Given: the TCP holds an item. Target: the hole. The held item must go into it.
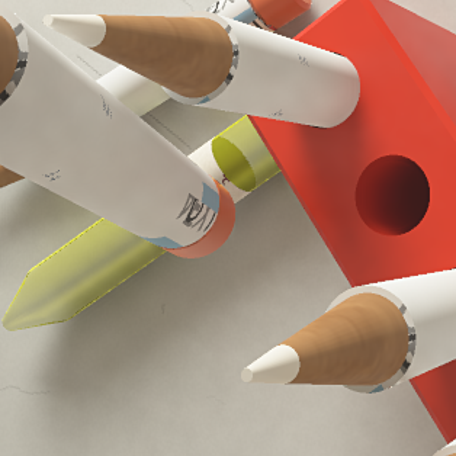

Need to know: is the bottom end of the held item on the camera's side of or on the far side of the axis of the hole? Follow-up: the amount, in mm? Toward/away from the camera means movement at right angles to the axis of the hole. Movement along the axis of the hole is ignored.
Far side, 28.5 mm

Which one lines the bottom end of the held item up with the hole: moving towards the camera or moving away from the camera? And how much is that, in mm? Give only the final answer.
Towards, 28.5 mm

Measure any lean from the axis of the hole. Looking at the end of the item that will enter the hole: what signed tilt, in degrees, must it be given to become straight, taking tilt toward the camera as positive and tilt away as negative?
15°

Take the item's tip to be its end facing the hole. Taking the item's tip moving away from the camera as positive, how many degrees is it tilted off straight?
15°

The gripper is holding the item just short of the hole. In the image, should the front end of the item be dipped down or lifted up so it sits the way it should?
up

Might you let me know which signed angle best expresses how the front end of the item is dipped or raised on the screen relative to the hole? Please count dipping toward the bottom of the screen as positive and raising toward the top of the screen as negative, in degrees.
+12°

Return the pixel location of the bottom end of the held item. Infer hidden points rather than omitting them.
(197, 218)

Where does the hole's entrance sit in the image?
(392, 195)

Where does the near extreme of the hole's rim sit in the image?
(430, 195)

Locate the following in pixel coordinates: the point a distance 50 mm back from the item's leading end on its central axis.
(70, 135)

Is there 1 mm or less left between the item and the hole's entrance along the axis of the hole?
No

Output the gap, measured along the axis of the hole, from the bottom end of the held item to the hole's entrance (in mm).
13.0 mm

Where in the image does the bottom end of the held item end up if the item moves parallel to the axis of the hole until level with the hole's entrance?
(238, 218)
